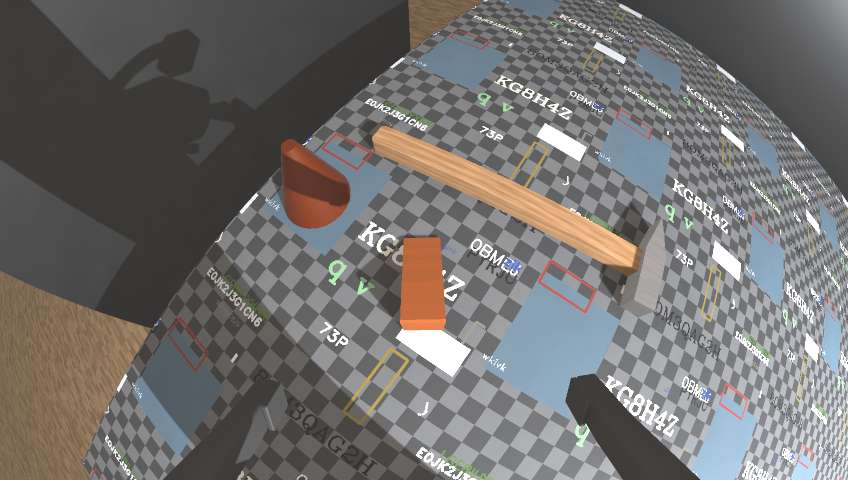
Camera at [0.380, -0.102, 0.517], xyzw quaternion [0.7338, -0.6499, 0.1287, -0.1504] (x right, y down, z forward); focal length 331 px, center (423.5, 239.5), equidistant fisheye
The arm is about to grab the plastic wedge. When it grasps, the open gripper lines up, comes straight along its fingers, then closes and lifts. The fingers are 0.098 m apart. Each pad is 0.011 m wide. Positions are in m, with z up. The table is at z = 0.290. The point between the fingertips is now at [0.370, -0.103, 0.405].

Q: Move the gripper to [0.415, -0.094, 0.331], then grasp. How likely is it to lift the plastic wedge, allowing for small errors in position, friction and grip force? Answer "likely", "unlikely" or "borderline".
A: unlikely

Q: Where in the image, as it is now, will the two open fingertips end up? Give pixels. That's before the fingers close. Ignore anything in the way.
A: [337, 308] and [505, 306]

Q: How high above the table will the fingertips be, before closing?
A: 0.041 m
